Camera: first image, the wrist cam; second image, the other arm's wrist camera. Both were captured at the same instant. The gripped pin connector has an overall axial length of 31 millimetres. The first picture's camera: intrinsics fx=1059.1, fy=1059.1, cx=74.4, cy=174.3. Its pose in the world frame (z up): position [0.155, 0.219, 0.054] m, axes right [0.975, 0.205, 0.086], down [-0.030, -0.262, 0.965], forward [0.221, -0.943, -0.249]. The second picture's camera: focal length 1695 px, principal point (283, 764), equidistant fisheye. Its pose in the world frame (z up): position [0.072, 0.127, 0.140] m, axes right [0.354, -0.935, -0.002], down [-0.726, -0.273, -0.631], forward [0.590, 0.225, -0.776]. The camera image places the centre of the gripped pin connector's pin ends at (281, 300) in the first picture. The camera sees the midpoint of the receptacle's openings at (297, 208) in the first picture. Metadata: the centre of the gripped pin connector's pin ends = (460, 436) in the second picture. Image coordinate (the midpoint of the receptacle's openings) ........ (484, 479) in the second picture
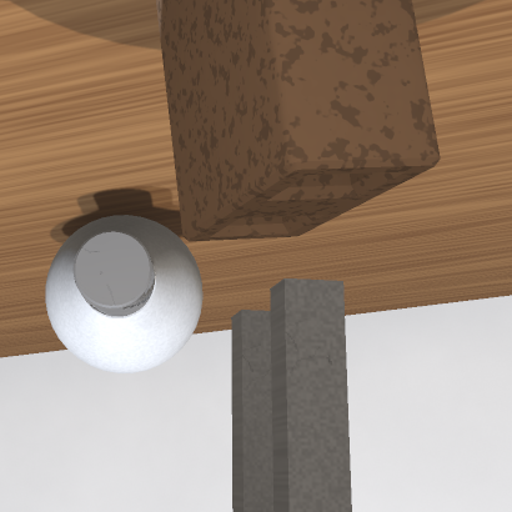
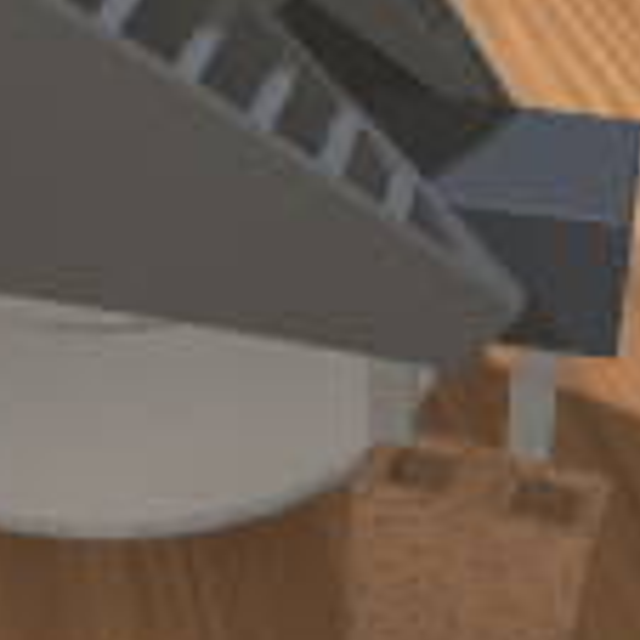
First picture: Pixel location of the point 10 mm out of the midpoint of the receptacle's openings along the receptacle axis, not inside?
(317, 349)

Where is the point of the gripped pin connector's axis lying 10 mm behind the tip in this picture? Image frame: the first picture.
(284, 455)

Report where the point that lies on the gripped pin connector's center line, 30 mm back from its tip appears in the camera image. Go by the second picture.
(470, 161)

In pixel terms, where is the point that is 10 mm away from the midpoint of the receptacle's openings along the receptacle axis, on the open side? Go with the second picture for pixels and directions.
(493, 393)

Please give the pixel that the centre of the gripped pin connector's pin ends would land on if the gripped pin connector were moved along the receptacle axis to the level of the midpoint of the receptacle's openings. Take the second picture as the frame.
(455, 494)

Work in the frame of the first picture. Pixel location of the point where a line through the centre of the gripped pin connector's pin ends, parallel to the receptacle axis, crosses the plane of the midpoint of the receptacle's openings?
(268, 203)

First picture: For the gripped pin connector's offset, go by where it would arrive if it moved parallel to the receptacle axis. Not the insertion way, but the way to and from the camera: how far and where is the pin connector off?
3 mm too close to the camera

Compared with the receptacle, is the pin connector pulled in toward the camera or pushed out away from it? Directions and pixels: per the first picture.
Pulled in

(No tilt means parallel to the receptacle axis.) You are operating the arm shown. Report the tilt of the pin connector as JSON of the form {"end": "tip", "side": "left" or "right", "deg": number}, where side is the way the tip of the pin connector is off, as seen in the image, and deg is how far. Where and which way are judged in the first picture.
{"end": "tip", "side": "right", "deg": 6.4}

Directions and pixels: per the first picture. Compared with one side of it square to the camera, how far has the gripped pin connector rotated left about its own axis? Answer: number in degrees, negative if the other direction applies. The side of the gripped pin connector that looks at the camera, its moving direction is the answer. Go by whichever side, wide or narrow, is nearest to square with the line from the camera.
-14.3

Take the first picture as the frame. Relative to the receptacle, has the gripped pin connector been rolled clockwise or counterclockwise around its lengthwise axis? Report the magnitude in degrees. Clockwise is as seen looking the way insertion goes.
counterclockwise, 8.3 deg

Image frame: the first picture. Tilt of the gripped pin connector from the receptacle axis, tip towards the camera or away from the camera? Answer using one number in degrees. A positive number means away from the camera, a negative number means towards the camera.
3.3

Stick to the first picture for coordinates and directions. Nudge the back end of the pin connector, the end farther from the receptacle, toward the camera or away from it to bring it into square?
Away from it

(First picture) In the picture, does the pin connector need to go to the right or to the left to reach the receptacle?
It needs to go to the right.

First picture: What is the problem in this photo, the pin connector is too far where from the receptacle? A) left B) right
A
